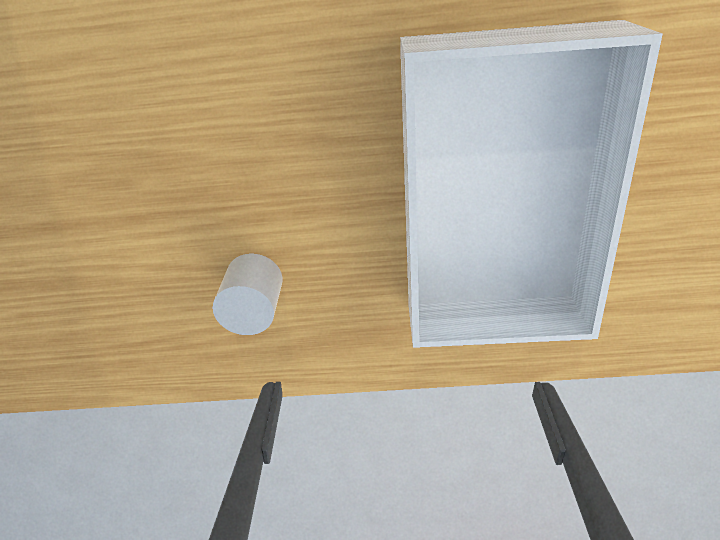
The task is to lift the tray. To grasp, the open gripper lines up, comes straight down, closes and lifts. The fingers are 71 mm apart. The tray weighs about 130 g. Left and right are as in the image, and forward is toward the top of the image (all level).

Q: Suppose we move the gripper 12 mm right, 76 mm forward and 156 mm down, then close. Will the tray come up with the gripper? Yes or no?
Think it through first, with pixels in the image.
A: Open fingertips: [343, 18] and [500, 16]
Their height above the table: 25 mm
Way in: clear.
Between the pads: nothing. They close 6 mm to the side of it.
Answer: No

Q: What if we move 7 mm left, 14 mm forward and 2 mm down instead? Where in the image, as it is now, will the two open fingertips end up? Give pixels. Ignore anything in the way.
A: [254, 344] and [516, 344]

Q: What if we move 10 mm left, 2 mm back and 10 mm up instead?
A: [241, 420] and [505, 421]
